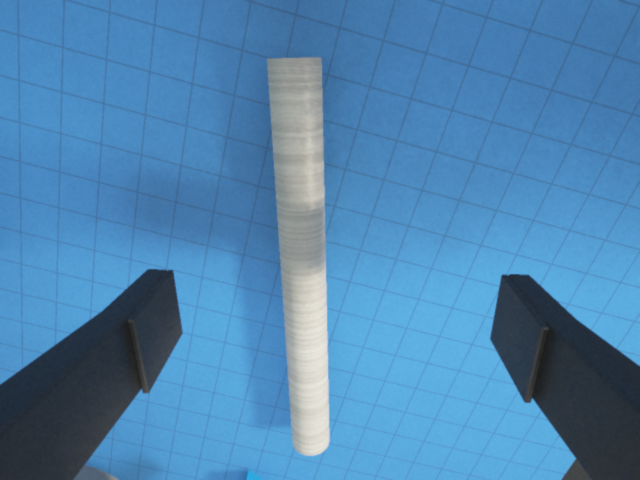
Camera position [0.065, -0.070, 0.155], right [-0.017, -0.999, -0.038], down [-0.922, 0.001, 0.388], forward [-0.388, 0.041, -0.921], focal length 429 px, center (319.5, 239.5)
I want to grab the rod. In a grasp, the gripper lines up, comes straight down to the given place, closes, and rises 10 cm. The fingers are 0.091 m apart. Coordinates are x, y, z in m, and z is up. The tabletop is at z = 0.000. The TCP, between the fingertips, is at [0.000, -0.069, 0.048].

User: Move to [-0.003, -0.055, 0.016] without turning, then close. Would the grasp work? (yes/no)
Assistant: no

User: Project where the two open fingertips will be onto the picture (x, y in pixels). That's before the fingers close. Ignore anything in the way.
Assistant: [173, 263] and [424, 267]

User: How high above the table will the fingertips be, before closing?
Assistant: 0.016 m

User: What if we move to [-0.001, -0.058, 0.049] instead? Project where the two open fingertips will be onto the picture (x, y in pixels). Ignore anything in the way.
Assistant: [140, 305] and [456, 310]

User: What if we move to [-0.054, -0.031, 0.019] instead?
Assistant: [131, 379] and [354, 384]

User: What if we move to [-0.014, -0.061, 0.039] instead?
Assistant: [169, 325] and [453, 330]

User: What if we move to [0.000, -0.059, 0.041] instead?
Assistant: [153, 290] and [452, 294]
